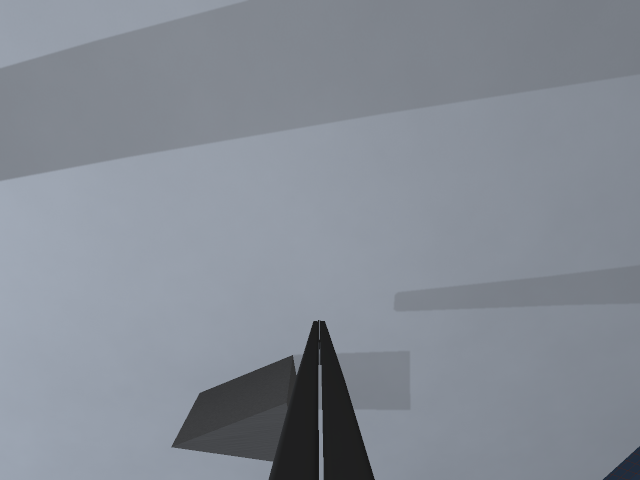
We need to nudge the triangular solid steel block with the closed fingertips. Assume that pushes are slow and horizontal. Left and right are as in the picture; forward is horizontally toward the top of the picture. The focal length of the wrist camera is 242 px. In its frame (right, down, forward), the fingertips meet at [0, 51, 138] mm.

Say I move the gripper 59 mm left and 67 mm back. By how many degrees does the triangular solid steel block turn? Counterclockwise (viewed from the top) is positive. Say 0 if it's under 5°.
9

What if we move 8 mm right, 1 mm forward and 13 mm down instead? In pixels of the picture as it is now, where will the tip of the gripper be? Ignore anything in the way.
[331, 314]

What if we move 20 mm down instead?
[318, 310]

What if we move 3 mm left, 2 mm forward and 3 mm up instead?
[313, 330]

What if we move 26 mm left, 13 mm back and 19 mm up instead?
[268, 375]

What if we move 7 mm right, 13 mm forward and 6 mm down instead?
[331, 304]
